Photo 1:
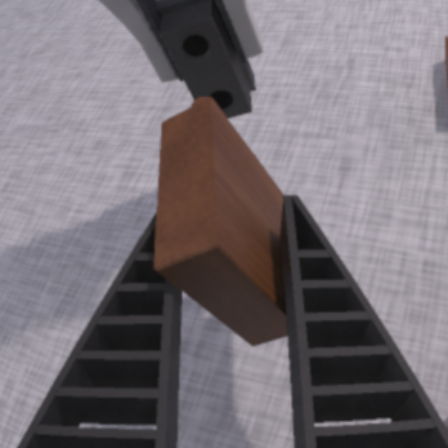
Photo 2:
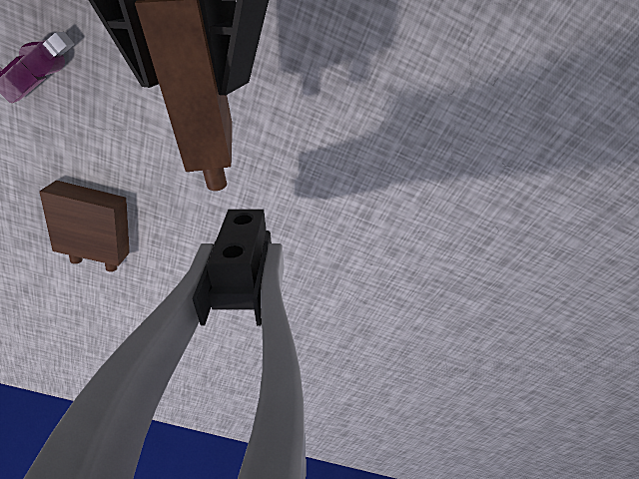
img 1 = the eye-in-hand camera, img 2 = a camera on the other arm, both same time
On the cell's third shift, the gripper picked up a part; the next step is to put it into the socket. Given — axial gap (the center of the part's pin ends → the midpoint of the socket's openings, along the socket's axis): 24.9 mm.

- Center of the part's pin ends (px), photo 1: (225, 133)
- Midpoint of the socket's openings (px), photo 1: (208, 75)
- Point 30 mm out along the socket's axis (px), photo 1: (208, 143)
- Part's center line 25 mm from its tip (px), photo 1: (230, 203)
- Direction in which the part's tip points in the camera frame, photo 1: [-0.04, -0.83, 0.56]
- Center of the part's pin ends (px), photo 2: (218, 172)
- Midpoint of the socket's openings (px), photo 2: (237, 233)
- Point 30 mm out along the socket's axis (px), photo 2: (225, 162)
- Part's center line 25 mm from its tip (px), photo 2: (201, 100)
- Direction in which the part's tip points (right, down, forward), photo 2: [0.04, 0.79, 0.61]
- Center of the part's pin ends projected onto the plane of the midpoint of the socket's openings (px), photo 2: (229, 229)
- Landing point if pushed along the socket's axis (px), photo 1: (224, 78)
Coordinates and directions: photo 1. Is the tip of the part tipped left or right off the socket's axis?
Left
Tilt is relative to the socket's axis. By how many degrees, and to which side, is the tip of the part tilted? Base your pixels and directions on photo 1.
2° to the left
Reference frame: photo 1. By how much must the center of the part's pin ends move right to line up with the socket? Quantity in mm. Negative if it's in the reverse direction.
-4.5
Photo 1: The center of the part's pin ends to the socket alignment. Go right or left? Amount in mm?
4.5 mm left
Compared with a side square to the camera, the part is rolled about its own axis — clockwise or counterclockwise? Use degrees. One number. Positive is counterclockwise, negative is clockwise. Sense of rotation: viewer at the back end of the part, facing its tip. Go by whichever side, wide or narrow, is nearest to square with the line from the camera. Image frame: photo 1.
27
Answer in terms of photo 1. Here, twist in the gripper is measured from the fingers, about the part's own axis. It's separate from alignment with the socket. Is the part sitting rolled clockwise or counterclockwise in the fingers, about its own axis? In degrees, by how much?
29° counterclockwise
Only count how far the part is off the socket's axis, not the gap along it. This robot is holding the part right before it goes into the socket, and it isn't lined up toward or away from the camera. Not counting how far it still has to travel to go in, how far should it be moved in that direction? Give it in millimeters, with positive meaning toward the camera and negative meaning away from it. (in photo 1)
+1.1 mm
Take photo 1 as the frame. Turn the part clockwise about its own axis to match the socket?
Yes
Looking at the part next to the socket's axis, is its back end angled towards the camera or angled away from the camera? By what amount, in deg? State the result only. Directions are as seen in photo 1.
2° towards
